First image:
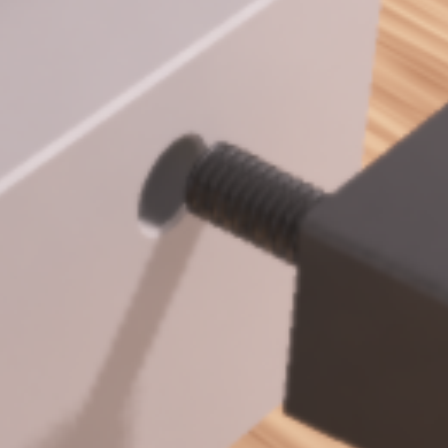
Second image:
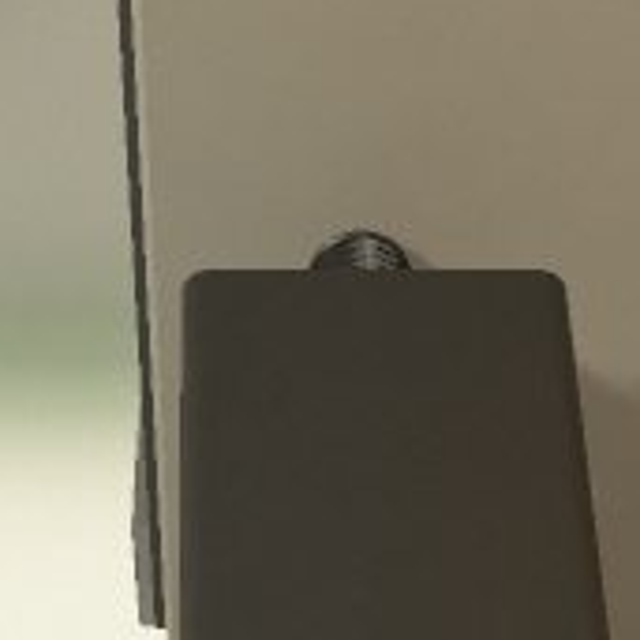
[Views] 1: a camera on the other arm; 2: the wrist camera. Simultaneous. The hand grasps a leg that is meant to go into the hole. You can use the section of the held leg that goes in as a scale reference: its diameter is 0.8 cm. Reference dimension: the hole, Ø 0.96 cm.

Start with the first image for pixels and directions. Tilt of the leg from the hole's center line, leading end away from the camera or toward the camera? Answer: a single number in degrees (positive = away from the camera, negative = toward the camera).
0.0
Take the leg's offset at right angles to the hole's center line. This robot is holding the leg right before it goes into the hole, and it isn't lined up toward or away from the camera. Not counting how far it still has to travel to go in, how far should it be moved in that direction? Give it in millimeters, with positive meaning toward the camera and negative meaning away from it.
+5.2 mm
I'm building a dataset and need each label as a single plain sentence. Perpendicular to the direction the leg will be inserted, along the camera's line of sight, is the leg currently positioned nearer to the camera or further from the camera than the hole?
It is positioned further from the camera.
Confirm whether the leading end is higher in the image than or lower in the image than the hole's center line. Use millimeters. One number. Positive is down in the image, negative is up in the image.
-2.3
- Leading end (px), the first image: (207,177)
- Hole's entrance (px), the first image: (172,185)
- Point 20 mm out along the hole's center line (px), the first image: (339,271)
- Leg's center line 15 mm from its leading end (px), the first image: (330,239)
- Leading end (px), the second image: (359,274)
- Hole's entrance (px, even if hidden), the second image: (332,333)
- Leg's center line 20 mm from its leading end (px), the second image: (368,431)
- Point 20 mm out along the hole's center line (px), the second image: (338,493)
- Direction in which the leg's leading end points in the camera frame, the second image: [0.00, -0.69, 0.73]
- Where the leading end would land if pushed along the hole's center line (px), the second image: (359,273)
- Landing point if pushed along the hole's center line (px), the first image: (206,176)
